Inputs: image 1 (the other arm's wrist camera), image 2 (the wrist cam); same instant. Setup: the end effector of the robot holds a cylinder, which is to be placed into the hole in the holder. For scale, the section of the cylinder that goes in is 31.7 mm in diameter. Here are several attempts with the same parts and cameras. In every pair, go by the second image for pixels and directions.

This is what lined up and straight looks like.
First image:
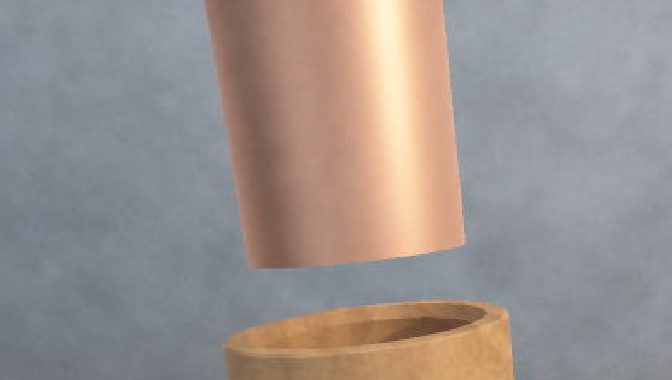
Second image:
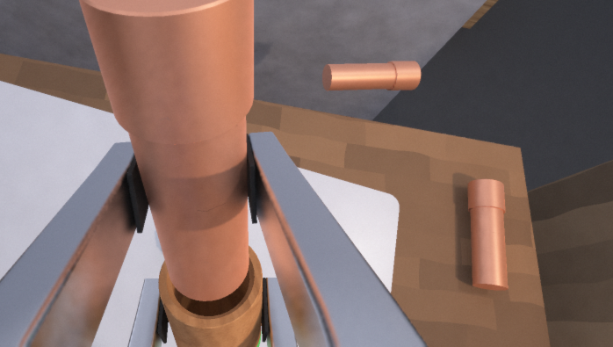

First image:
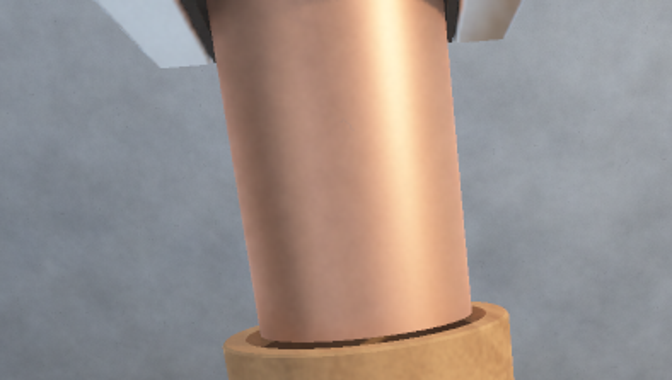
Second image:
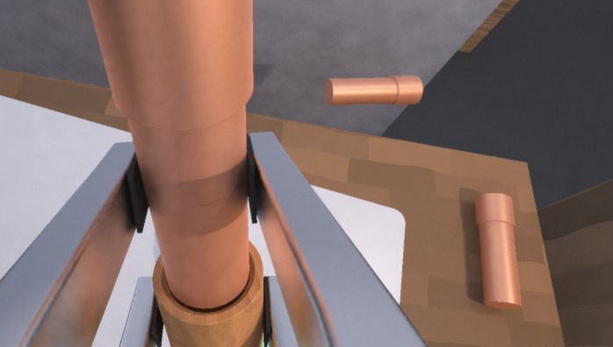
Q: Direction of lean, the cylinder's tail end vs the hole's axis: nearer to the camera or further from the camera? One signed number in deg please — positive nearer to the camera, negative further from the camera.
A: -1

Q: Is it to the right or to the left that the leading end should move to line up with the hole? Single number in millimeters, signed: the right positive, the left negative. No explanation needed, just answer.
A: 0.0

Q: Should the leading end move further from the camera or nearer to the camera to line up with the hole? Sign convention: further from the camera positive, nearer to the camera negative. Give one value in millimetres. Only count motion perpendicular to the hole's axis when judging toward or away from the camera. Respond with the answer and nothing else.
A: -0.1
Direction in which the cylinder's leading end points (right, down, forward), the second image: [0.02, 0.77, 0.63]
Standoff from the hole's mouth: 0.3 mm

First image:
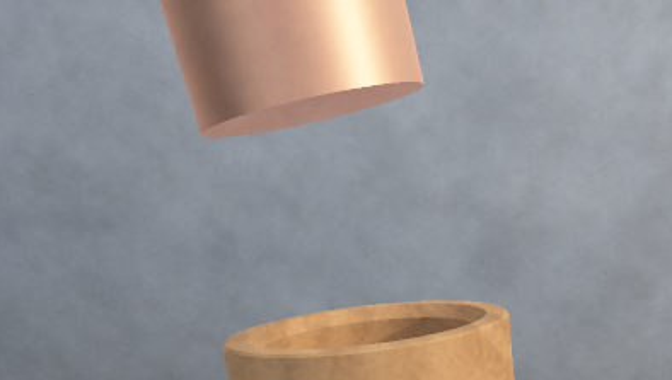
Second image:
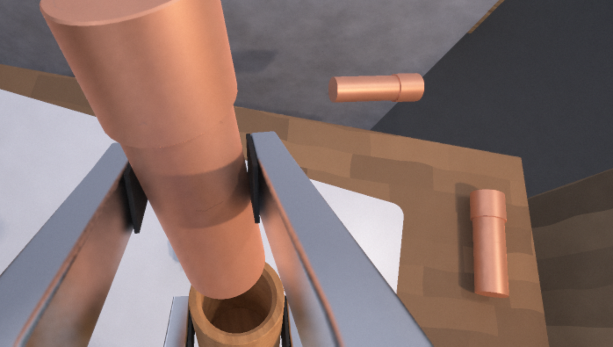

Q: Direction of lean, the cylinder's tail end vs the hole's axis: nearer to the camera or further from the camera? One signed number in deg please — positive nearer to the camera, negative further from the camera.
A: 0

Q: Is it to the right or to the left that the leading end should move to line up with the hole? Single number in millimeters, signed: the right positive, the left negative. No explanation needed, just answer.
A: 3.5

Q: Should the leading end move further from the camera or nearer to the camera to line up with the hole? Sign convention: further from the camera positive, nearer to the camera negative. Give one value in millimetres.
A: 0.2
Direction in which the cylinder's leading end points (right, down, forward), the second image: [0.15, 0.70, 0.70]
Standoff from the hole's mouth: 30.5 mm

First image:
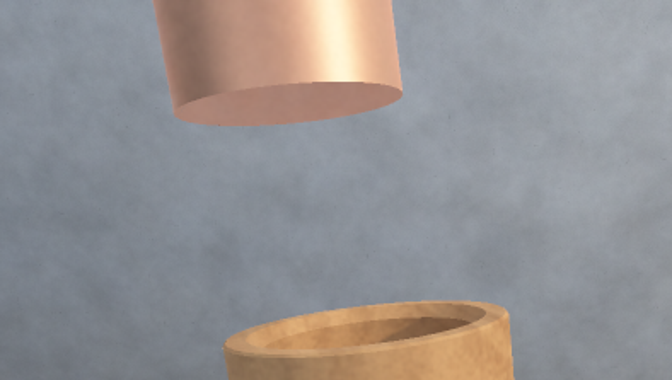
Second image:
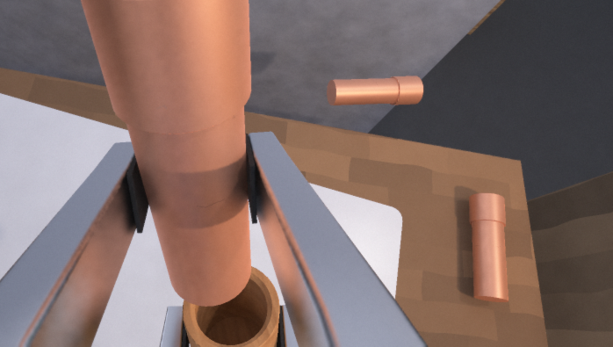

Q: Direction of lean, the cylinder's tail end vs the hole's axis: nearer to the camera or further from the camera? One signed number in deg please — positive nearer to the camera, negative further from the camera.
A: -3

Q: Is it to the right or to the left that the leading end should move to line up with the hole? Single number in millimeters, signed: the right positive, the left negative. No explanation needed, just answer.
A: 6.6

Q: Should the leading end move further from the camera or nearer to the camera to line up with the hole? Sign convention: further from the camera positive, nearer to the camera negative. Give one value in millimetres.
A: -1.5
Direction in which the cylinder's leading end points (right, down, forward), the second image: [0.04, 0.76, 0.65]
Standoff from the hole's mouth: 31.6 mm

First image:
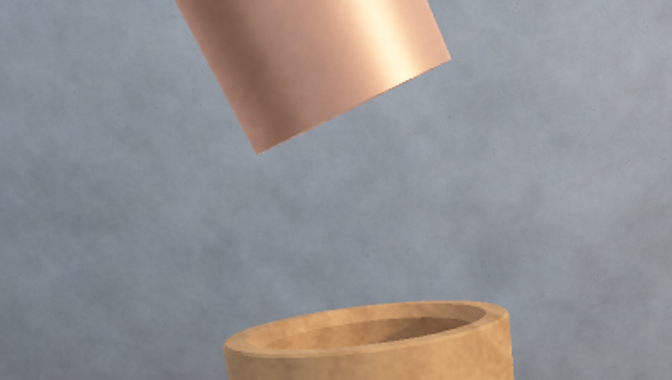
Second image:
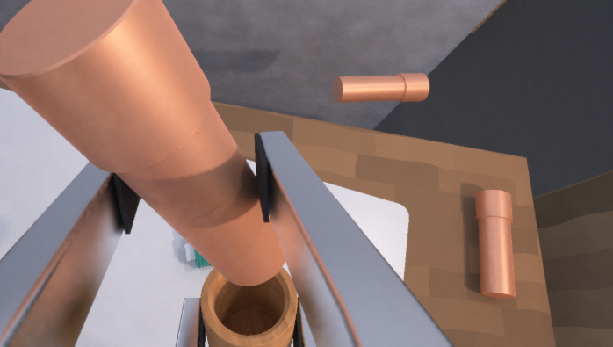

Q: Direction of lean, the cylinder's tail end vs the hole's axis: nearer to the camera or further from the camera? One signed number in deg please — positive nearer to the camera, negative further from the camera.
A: 7

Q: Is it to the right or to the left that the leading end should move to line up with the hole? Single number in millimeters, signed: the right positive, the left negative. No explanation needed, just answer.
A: -1.4

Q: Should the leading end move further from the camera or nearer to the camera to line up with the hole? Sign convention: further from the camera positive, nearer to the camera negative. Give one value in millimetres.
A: -5.6
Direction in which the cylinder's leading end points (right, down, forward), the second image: [0.34, 0.59, 0.73]
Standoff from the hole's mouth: 31.0 mm

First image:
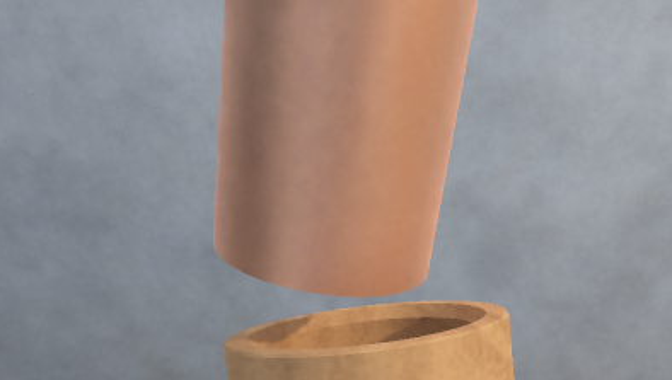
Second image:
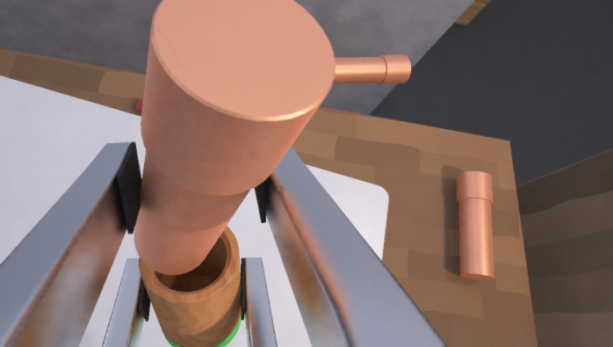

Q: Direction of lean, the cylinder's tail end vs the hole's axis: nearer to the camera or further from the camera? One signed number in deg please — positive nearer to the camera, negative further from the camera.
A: 18

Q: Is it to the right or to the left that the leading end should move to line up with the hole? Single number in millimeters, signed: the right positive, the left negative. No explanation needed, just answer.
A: 4.6

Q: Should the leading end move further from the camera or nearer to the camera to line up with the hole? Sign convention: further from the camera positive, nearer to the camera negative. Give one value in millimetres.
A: -3.5
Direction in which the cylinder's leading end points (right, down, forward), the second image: [-0.26, 0.51, 0.82]
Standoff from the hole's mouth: 10.7 mm
